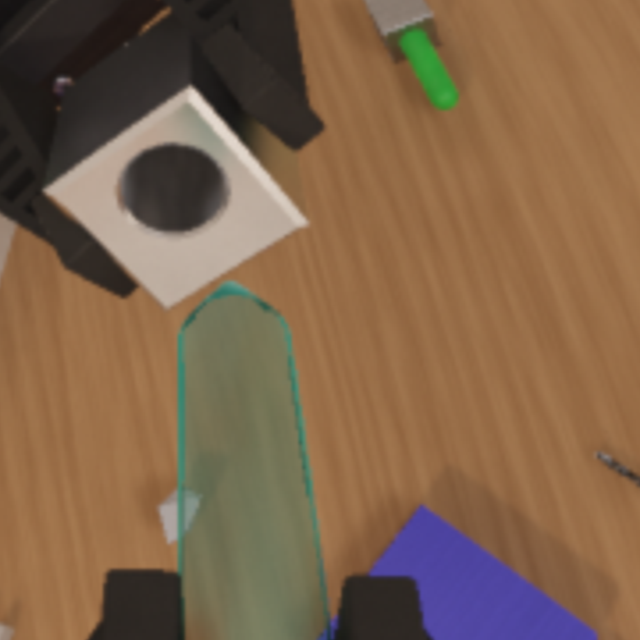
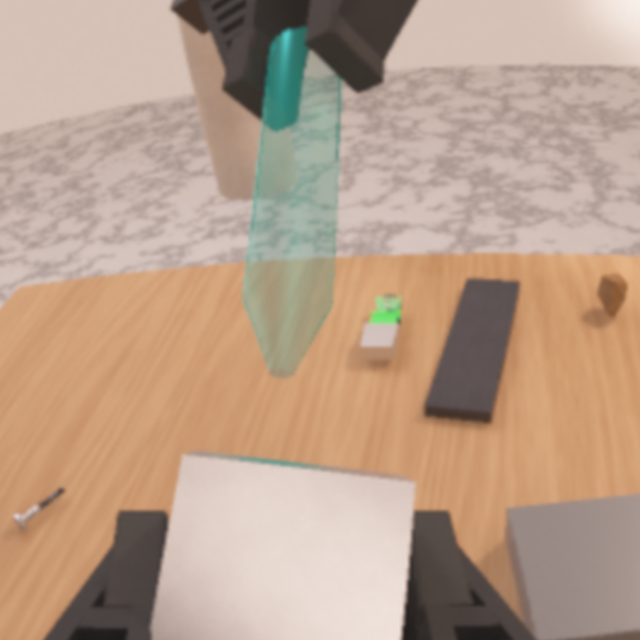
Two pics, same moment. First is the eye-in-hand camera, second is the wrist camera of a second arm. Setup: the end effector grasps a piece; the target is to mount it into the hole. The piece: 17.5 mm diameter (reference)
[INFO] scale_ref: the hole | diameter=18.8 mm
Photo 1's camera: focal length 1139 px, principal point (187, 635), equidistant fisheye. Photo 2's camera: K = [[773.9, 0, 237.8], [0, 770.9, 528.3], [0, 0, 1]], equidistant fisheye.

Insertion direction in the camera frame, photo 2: [-0.15, 0.95, -0.27]

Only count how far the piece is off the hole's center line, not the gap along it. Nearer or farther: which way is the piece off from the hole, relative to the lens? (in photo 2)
Farther

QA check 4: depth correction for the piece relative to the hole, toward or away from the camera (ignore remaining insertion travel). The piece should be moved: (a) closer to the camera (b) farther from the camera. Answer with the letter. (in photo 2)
a

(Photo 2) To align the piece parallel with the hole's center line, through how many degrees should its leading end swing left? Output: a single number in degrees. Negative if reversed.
3

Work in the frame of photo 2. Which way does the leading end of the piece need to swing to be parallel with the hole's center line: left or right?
Left
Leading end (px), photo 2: (281, 373)

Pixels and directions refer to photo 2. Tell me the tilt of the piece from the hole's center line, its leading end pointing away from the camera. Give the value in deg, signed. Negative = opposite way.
3
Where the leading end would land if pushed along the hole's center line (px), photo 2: (261, 505)
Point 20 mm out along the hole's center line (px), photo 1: (172, 251)
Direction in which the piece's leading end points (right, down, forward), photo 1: [-0.01, -0.74, 0.67]
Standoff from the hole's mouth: 0.0260 m

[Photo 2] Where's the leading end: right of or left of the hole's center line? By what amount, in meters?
Left, 0.0041 m
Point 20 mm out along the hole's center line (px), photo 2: (303, 381)
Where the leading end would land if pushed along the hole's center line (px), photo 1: (225, 212)
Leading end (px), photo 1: (230, 292)
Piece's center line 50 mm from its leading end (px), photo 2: (298, 168)
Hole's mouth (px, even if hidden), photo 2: (288, 490)
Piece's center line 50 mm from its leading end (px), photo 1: (245, 487)
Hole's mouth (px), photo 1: (173, 192)
